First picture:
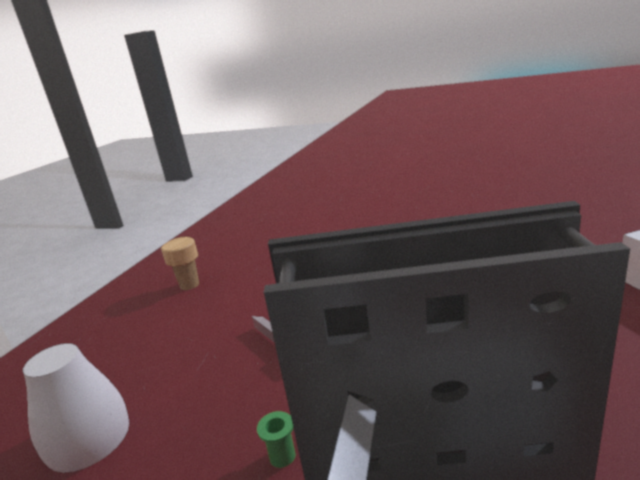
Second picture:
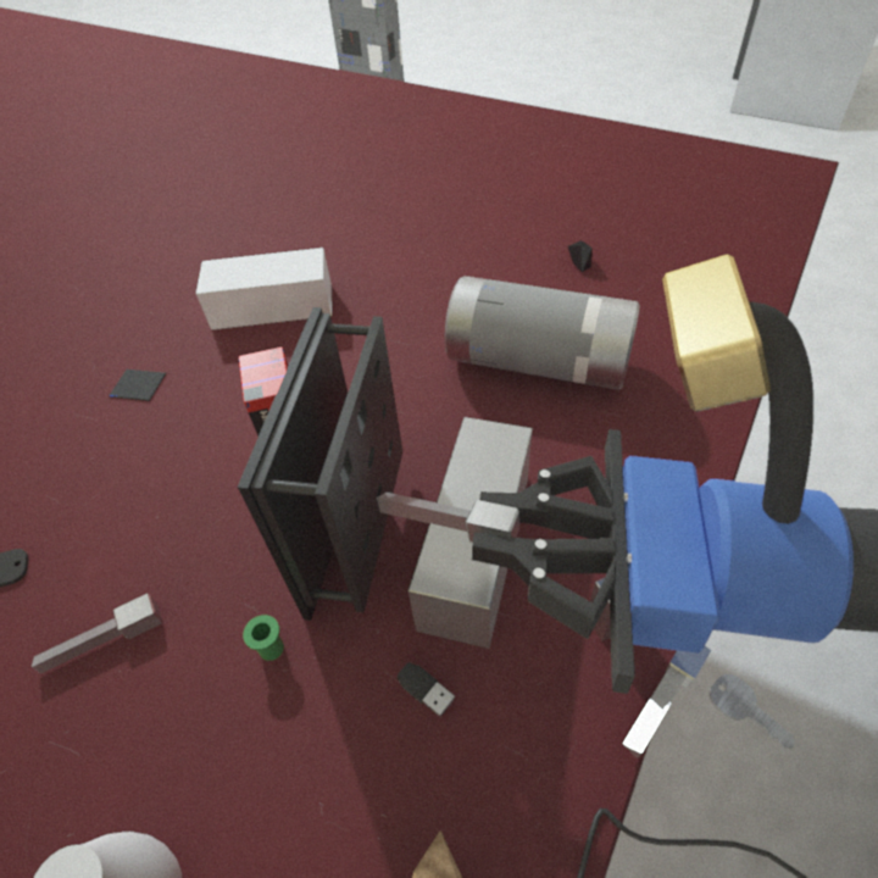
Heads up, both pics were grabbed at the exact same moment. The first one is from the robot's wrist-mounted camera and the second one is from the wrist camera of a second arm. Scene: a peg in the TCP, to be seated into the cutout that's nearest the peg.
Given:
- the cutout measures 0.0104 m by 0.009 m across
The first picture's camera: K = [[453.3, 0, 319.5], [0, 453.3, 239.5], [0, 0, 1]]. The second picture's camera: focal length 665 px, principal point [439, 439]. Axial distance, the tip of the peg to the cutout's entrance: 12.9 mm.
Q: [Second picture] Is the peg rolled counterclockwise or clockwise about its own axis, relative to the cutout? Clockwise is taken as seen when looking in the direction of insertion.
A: clockwise

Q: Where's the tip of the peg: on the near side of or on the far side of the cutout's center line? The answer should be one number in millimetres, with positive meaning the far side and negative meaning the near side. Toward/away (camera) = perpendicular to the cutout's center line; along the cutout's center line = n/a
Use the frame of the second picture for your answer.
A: -8.0

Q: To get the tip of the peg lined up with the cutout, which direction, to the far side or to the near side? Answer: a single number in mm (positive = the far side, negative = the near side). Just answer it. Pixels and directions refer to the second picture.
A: 8.0

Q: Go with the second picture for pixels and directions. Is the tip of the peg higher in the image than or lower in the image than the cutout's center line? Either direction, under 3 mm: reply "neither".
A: higher

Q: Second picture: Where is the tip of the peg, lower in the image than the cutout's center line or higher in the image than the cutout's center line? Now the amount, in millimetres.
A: 5.3 mm higher

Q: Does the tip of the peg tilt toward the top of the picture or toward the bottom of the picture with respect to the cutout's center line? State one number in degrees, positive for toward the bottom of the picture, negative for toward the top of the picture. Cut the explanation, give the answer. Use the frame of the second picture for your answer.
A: -6

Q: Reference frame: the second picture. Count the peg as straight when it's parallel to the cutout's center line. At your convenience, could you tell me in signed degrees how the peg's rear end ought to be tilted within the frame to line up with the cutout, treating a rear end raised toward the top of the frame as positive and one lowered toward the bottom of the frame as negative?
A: +6°

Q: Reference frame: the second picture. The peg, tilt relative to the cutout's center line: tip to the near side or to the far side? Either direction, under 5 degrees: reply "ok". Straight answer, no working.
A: far side

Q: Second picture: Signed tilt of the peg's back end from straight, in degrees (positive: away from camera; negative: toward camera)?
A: -12°
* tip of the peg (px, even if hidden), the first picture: [357, 407]
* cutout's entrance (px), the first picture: [357, 401]
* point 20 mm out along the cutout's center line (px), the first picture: [362, 447]
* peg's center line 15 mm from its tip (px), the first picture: [350, 442]
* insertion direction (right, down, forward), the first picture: [0.00, -0.41, 0.91]
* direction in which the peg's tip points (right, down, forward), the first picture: [0.21, -0.32, 0.92]
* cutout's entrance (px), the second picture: [357, 509]
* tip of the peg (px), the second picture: [380, 500]
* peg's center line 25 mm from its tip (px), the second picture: [428, 511]
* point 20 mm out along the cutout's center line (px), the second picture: [396, 513]
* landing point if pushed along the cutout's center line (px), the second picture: [354, 497]
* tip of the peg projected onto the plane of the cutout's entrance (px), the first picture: [355, 380]
